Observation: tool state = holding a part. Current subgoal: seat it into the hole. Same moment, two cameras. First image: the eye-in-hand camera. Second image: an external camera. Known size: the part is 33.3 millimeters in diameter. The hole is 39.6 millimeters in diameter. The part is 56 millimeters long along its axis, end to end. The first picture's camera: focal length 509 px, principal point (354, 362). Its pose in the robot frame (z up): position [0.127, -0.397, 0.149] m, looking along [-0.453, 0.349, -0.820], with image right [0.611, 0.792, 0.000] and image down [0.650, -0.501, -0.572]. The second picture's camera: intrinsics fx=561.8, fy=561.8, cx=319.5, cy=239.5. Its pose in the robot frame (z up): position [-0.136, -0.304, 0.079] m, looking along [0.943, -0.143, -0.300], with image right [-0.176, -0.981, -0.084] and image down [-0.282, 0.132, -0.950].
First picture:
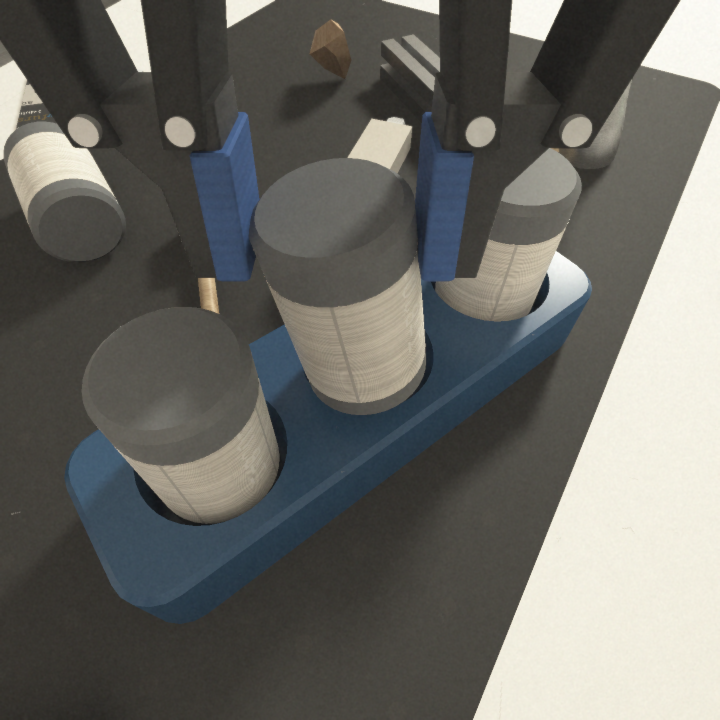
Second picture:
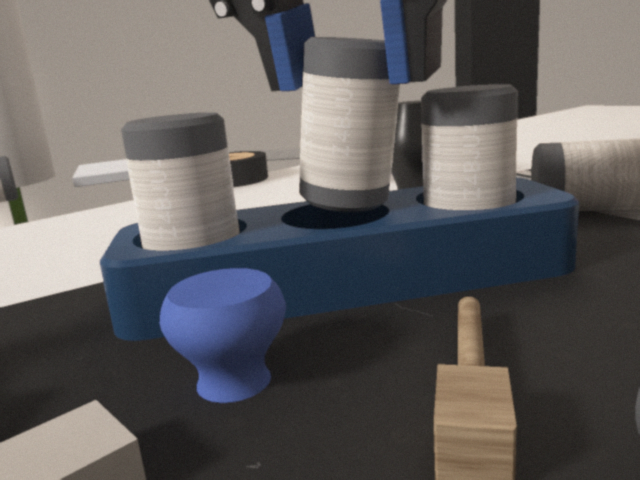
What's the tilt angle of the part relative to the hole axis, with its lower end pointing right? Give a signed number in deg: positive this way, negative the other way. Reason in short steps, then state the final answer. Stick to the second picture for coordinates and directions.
Lower end at (343, 198)
50 mm back along its center line: (353, 58)
If it were straight, that would be at (333, 58)
The difference has a component of 19.8 px right
At about 2.92 px/mm, that's 19.8 / 2.92 = 6.8 mm
Its top leans asin(6.8 / 50) = 8° that way, so its lower end points left
Answer: -8
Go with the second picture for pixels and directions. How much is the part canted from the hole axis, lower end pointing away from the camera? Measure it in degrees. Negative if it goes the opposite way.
4
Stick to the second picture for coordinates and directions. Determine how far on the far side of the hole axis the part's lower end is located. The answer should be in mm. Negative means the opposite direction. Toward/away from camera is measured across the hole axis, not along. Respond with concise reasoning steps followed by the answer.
The second picture: lower end at (343, 198), hole at (334, 213)
The first picture: lower end at (366, 366), hole at (366, 352)
Let g be the gap along the axis, d the offset away from the second picture's camera, and s the offset to the right in the second picture
s ≈ 3.5 mm
In the second picture it looks 5.2 mm out along the axis: 0.97 g + 0.26 d = 5.2
In the first picture it looks -4.0 mm out along the axis: 0.59 g - 0.71 d - 0.39 s = -4.0
Solving: g = 3.6 mm, d = 6.7 mm
Answer: 6.7
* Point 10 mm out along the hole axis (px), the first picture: (367, 331)
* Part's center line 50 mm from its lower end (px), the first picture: (333, 228)
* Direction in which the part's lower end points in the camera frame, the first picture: [0.15, 0.57, 0.81]
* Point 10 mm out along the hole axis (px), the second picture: (332, 186)
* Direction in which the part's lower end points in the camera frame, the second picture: [-0.05, 0.93, 0.37]
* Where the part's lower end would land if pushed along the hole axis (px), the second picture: (344, 208)
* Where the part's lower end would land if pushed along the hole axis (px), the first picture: (366, 373)
